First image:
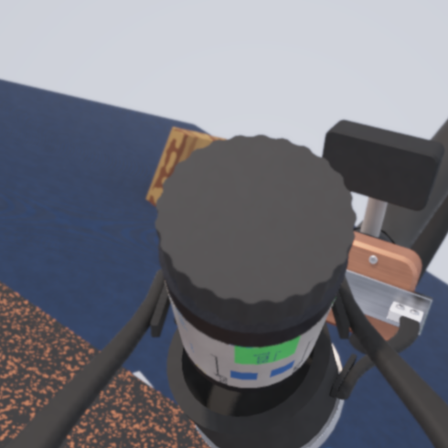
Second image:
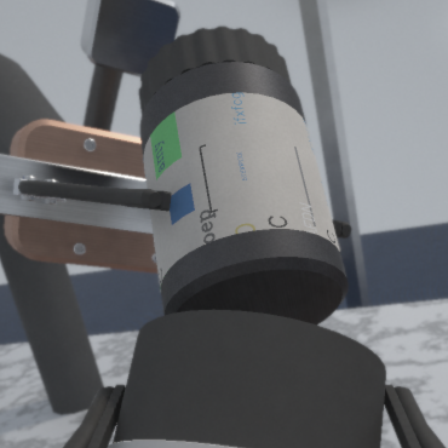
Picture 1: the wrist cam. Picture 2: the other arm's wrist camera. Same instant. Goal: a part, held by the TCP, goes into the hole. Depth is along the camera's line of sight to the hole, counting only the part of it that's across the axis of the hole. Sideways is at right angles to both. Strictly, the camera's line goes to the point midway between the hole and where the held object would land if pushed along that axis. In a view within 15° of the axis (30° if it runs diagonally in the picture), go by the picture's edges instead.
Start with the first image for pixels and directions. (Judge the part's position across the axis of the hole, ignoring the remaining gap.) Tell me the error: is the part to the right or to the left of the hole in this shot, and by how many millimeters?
To the right, 4.2 millimeters
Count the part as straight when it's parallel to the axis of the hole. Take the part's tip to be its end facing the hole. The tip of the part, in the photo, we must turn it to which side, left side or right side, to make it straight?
right
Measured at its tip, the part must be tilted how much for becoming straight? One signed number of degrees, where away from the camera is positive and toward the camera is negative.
-16°
